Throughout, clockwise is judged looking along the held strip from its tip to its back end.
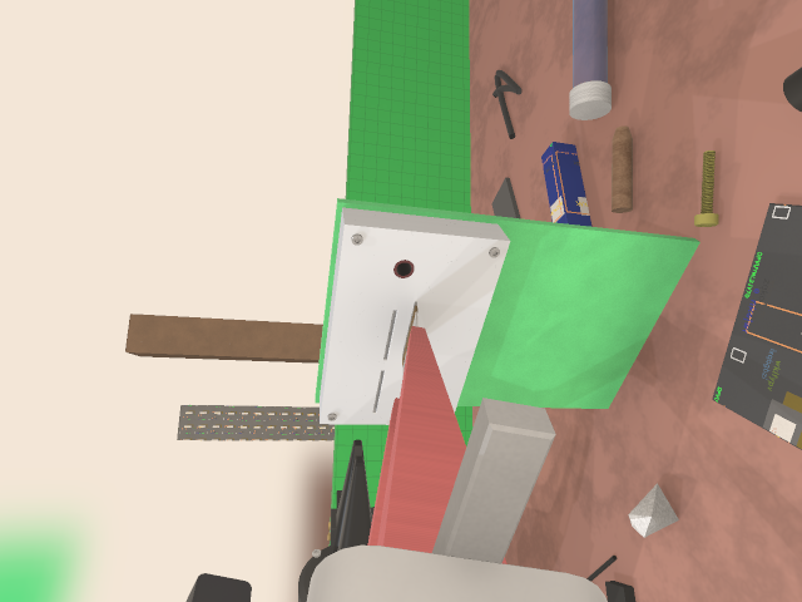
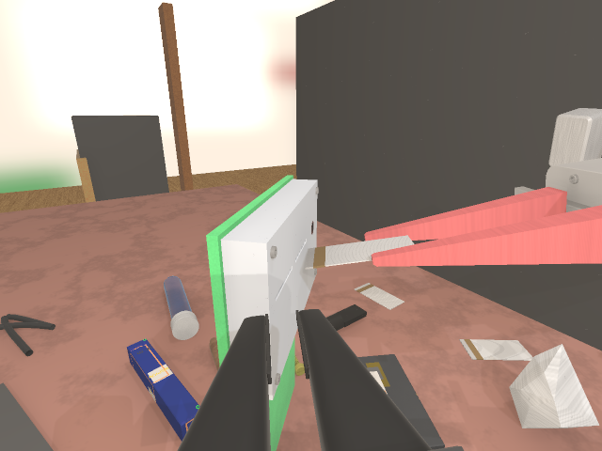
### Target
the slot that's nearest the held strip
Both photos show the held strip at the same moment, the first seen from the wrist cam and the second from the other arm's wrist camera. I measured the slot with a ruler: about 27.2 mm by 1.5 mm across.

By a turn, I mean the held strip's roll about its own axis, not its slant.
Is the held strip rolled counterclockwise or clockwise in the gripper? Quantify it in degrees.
0.0°
